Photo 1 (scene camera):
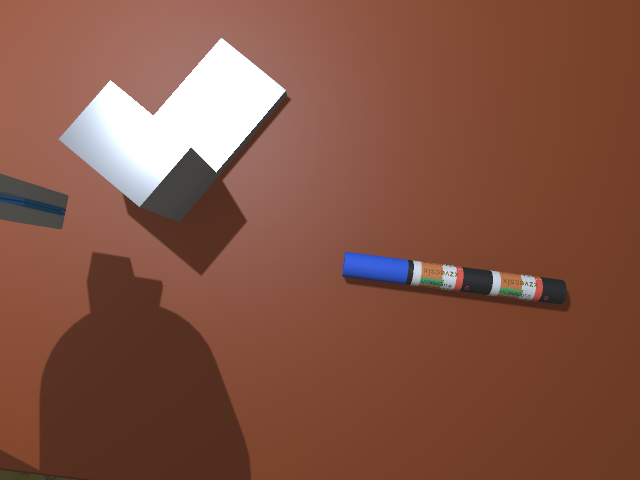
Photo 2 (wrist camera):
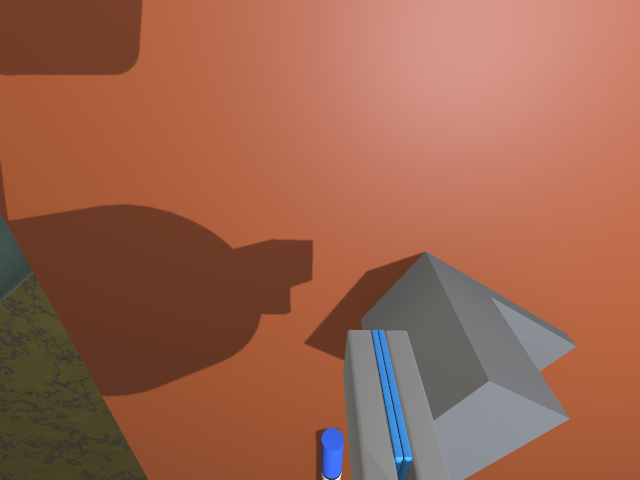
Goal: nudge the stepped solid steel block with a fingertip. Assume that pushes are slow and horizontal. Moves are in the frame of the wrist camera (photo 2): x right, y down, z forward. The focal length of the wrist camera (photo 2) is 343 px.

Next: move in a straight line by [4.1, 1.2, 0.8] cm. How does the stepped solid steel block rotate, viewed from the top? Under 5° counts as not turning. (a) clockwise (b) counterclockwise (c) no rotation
a

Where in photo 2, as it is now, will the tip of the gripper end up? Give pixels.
[485, 380]

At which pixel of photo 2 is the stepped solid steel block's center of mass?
[452, 354]

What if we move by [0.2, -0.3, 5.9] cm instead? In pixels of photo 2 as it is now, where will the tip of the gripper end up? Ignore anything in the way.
[360, 308]
